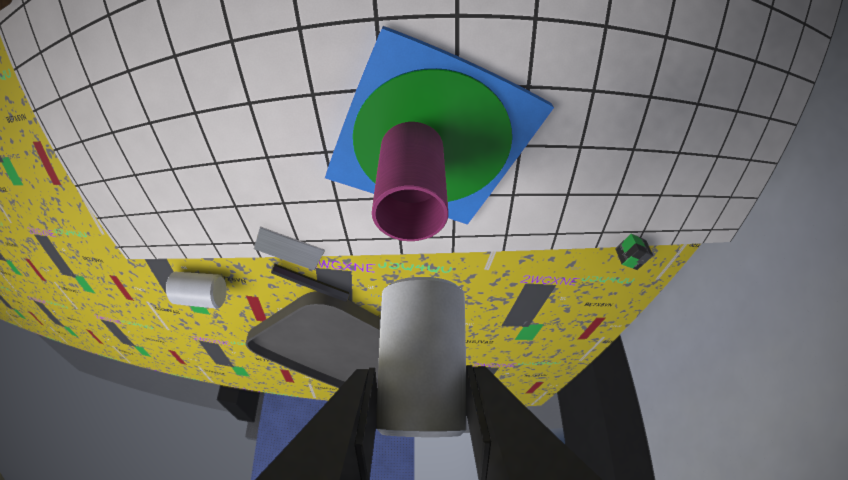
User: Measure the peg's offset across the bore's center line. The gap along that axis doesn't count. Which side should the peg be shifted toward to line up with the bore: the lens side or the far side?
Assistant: the far side

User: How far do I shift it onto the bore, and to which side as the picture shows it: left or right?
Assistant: 6.0 mm to the left

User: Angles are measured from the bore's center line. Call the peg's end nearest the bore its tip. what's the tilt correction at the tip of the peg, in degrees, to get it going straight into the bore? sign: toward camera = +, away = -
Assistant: -15.4°
